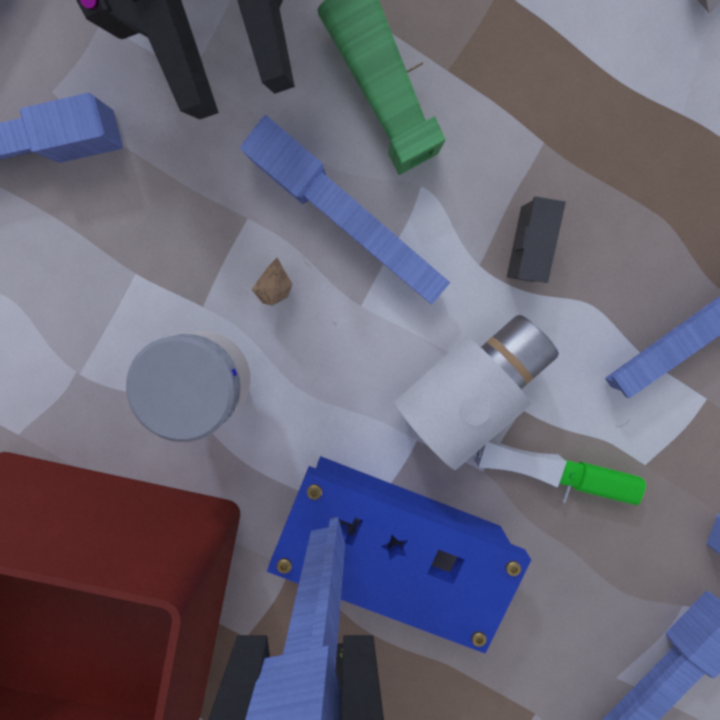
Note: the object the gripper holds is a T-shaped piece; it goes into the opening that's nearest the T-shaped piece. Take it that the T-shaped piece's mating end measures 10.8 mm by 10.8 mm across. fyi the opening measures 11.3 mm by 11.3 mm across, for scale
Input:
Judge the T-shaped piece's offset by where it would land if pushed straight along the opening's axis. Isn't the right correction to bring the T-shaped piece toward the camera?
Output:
No
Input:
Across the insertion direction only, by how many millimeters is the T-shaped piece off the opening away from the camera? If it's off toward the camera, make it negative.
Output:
-2 mm
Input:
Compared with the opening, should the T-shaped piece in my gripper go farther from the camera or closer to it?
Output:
It should go farther from the camera.
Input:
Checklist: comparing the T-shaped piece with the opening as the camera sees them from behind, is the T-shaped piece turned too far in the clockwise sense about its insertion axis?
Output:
No
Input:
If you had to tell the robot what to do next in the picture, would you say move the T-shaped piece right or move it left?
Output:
I'd say move it right.
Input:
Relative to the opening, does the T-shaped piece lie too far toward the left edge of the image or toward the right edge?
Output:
It lies too far toward the left edge.
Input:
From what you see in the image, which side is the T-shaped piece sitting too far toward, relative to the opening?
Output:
The left
